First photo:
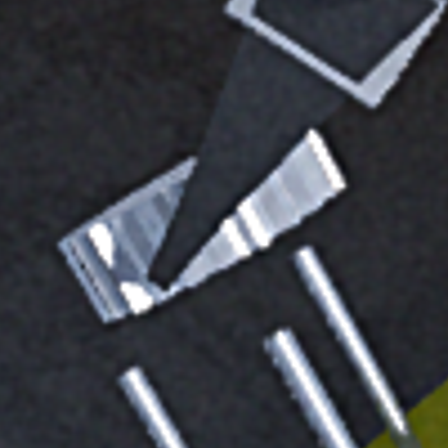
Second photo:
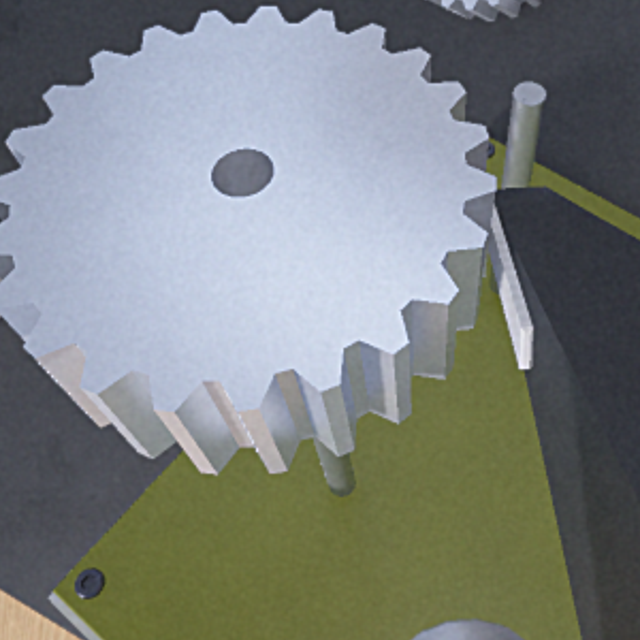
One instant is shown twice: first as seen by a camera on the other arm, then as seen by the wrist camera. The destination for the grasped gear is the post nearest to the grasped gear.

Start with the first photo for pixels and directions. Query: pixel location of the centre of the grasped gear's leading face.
(219, 251)

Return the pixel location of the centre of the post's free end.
(275, 334)

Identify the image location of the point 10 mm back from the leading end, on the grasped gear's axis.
(194, 206)

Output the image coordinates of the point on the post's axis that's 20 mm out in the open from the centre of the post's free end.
(225, 246)

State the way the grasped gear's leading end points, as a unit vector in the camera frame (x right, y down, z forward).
[0.51, 0.85, 0.14]

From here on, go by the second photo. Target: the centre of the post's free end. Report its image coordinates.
(301, 341)

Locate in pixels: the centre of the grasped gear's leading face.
(269, 260)

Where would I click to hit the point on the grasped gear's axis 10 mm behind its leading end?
(254, 211)

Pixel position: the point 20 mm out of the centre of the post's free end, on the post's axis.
(279, 267)

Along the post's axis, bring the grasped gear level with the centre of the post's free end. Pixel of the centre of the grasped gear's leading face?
(292, 335)

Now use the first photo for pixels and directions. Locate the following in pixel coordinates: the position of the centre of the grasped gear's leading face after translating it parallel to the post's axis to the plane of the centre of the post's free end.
(269, 339)

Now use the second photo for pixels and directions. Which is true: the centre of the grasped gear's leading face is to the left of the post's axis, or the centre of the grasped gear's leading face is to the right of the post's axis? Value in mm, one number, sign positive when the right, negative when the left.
-0.9

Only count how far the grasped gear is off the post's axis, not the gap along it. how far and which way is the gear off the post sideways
0.9 mm left
